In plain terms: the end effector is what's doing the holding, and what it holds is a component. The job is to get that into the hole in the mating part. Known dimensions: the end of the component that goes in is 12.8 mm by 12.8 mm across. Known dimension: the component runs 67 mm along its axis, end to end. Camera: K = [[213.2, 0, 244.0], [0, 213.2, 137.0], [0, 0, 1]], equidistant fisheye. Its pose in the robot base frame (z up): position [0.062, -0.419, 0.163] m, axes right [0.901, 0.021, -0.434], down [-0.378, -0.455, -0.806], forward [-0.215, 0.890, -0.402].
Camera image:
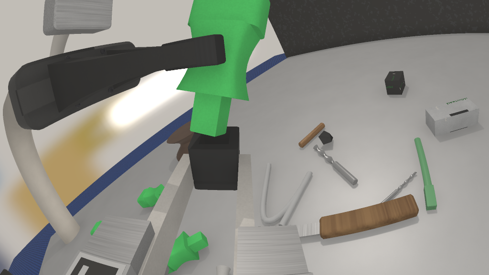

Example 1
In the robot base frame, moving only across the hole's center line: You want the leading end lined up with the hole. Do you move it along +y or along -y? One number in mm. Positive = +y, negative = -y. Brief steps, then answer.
Move right ≈ 3.1 mm, along [0.89, 0.19, -0.42]
Move farther from the camera ≈ 2.6 mm, along [-0.16, 0.98, 0.11]
y: 3.1 × 0.19 + 2.6 × 0.98 = 3.1 mm
=> 3.1
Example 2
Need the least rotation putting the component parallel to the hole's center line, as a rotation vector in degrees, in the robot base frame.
[17, -10, -8]
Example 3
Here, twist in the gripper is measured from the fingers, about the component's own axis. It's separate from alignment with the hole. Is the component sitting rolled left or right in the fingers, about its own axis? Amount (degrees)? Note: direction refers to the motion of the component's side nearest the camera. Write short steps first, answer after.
Across its leading end, its midline runs from (197, 129) to (220, 135)
Square in the fingers, that would run from (196, 130) to (220, 135)
So it's rolled about 2° left
=> left, 2°
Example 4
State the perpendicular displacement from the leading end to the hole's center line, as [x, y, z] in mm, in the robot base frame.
[2.4, 3.2, -1.0]
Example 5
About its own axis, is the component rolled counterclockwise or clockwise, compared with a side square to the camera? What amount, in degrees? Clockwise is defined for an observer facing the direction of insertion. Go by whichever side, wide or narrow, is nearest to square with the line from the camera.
clockwise, 24°
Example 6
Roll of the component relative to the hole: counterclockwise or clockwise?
clockwise
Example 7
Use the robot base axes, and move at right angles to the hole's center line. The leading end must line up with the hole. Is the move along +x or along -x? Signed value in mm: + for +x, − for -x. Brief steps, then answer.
Move right ≈ 3.1 mm, along [0.89, 0.19, -0.42]
Move farther from the camera ≈ 2.6 mm, along [-0.16, 0.98, 0.11]
x: 3.1 × 0.89 + 2.6 × -0.16 = 2.3 mm
=> 2.3
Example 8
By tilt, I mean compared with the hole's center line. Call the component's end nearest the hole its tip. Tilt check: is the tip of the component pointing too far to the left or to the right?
left
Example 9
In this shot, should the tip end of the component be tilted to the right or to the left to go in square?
It should be tilted to the right.
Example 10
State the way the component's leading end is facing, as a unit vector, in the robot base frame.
[-0.56, -0.29, -0.78]
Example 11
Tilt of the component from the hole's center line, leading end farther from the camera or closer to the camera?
closer
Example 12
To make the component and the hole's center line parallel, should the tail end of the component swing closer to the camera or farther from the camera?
closer
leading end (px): (208, 132)
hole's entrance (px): (215, 136)
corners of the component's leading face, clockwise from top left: (190, 131), (202, 128), (224, 133), (214, 136)
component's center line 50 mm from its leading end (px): (226, 28)
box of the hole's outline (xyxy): [198, 130, 230, 144]
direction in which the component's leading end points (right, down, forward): [-0.17, 0.97, 0.17]
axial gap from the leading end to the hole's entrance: 4.0 mm
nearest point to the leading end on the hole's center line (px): (214, 129)
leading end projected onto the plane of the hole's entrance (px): (208, 140)
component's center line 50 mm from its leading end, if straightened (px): (201, 20)
